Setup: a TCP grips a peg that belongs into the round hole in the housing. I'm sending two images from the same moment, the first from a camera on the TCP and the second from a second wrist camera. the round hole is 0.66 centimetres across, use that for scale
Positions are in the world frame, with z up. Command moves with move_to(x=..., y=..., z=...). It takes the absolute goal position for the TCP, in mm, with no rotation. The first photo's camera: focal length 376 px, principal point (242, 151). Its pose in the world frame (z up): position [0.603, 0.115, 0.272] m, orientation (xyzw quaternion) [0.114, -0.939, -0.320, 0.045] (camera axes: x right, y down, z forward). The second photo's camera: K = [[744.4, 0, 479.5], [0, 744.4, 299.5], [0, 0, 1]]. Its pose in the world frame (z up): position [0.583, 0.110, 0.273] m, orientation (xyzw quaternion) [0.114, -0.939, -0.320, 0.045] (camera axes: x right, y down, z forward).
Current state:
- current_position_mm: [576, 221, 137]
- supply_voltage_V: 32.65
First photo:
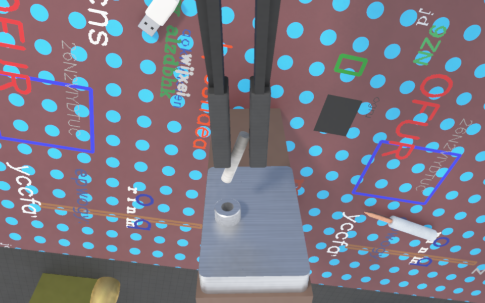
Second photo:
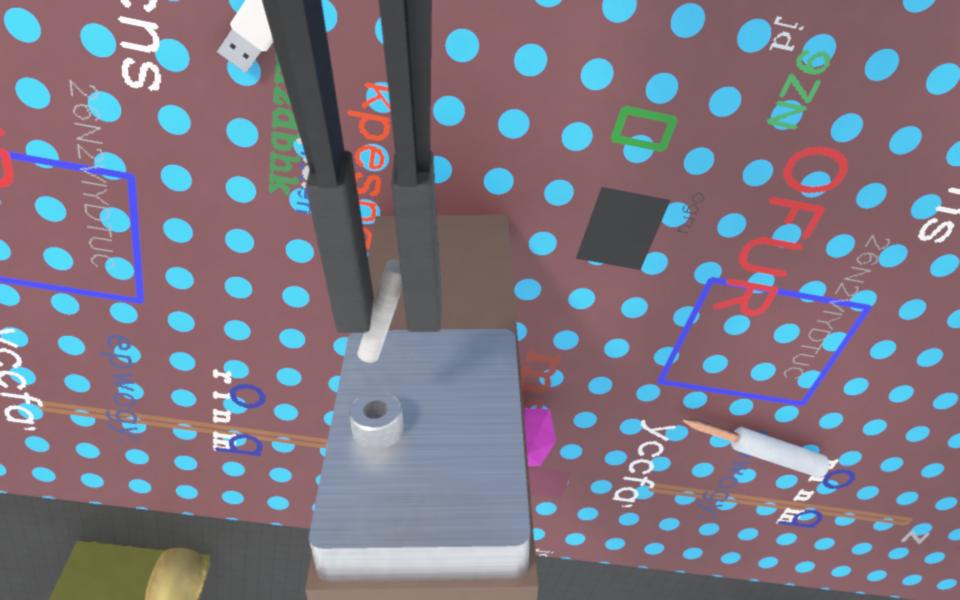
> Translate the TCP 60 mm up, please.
move_to(x=576, y=221, z=197)
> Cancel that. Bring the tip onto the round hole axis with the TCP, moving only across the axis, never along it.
move_to(x=576, y=221, z=136)
